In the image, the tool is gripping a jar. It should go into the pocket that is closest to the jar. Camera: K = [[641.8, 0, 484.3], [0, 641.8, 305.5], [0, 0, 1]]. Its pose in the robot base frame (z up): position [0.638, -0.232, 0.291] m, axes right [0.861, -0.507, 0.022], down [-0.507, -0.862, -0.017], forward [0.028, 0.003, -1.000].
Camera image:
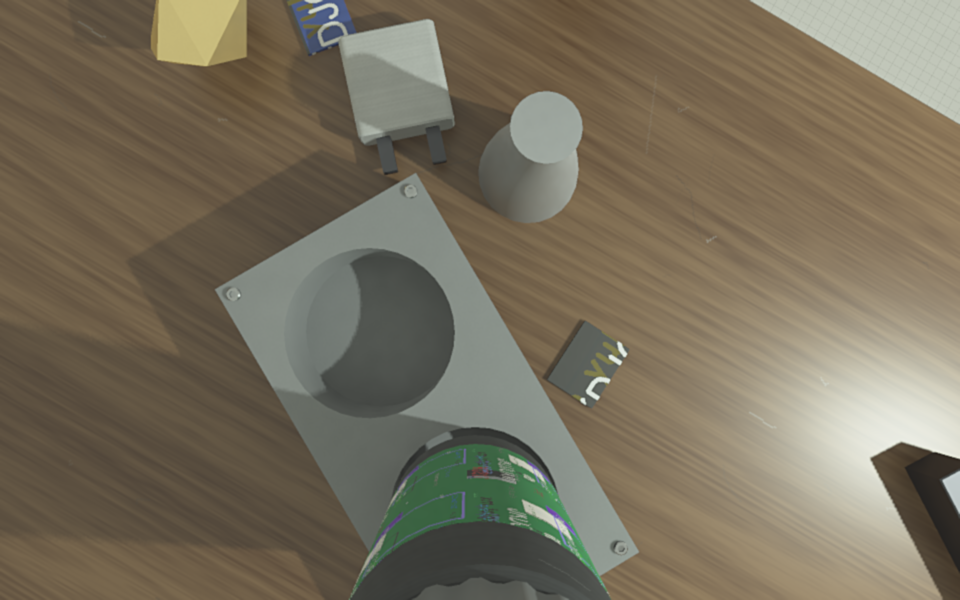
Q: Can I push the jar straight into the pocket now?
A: Yes. It's lined up and straight, so guide it straight in.
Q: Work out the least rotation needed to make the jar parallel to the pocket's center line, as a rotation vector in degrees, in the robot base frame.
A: [0, 0, 0]
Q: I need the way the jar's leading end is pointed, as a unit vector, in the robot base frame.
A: [0.00, 0.00, -1.00]
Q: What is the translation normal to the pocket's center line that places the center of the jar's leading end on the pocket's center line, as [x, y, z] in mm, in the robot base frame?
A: [0.1, 0.2, 0.0]
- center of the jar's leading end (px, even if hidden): (475, 519)
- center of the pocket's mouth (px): (475, 512)
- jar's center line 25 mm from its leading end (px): (476, 541)
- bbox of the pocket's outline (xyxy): [390, 427, 559, 597]
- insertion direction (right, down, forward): [-0.02, 0.02, 1.00]
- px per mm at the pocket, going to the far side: 2.5
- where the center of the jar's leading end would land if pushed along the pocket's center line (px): (475, 512)
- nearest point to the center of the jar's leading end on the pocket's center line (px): (475, 518)
